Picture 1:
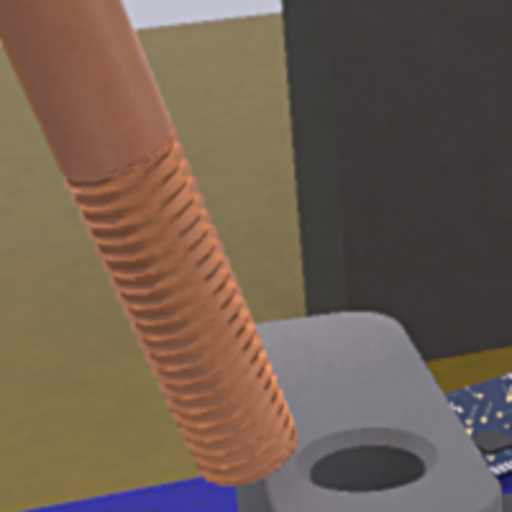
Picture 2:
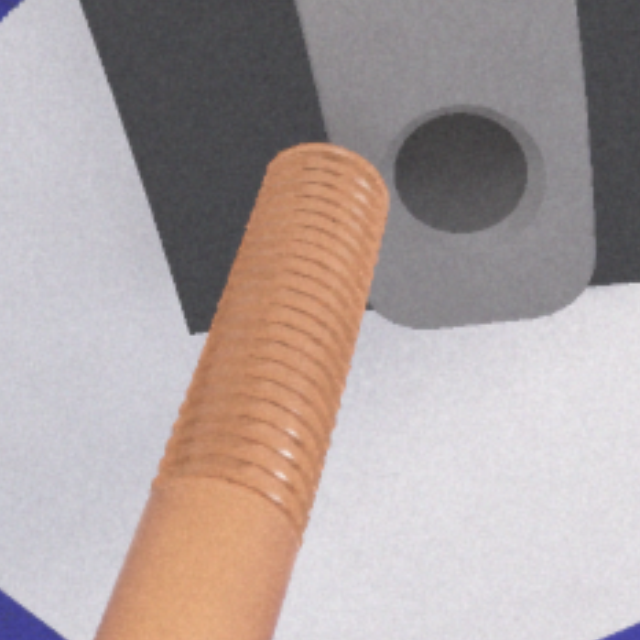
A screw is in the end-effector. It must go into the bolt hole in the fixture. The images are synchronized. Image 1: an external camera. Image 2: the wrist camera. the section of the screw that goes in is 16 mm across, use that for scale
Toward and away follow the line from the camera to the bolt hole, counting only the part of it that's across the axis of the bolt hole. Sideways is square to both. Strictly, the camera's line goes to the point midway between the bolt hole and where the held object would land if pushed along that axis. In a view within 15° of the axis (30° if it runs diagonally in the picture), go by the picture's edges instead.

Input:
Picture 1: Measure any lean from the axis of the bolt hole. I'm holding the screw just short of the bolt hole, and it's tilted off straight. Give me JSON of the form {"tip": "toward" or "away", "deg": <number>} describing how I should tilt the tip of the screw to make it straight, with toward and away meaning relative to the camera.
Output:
{"tip": "toward", "deg": 11}
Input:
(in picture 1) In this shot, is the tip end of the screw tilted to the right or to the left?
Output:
It's tilted to the right.
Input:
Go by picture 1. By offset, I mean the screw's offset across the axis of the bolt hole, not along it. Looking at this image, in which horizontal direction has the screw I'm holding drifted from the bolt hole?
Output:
To the left.
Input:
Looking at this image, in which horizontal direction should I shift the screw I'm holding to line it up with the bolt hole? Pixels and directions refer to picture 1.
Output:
To the right.
